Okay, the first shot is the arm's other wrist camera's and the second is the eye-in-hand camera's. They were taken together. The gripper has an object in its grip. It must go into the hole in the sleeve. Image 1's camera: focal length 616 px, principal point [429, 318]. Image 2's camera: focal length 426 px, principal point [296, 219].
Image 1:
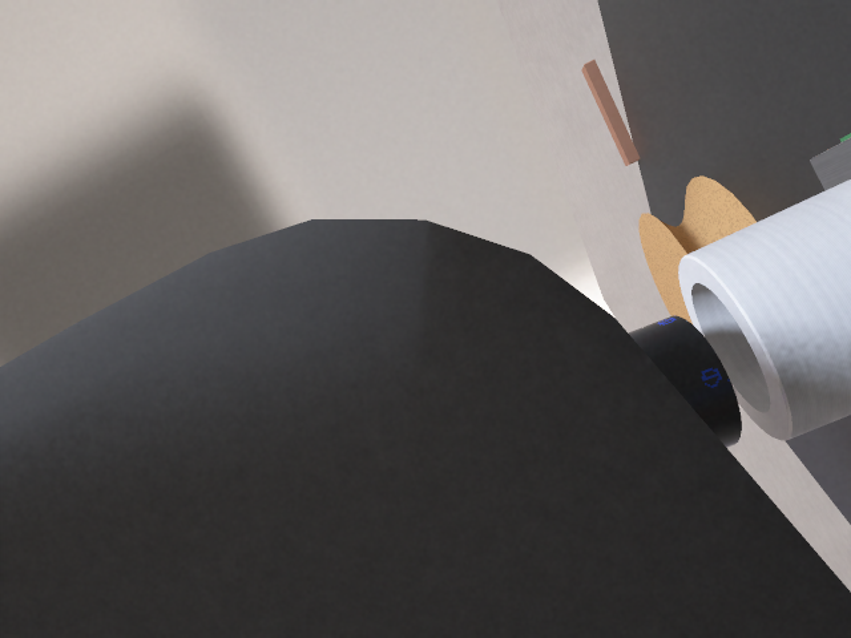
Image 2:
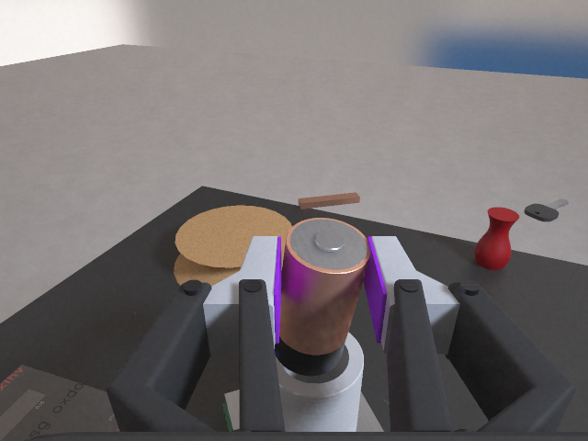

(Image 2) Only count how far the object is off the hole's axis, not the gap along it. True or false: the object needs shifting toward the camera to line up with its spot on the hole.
False
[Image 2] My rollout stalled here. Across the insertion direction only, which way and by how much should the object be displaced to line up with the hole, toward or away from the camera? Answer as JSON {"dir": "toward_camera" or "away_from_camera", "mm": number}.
{"dir": "away_from_camera", "mm": 2.3}
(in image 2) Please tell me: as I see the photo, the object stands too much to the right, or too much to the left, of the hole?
Too much to the left
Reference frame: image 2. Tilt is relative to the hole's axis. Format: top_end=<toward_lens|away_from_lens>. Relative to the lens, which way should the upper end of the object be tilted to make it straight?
top_end=away_from_lens
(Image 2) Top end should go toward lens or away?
away
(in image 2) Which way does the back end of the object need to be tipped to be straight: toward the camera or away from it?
The back end needs to be tipped away from the camera.
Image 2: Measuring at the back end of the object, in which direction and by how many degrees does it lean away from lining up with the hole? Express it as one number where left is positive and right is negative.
-7°
